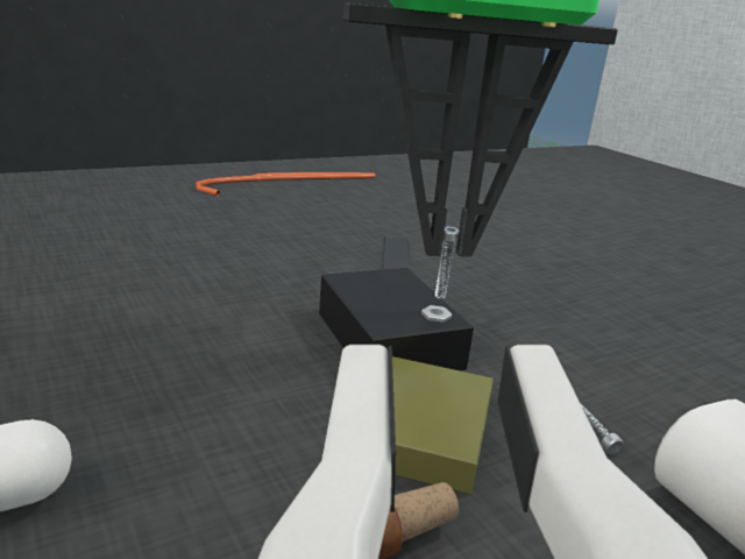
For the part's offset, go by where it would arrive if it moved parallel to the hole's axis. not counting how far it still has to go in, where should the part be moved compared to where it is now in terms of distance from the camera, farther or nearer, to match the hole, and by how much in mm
nearer, 2.3 mm
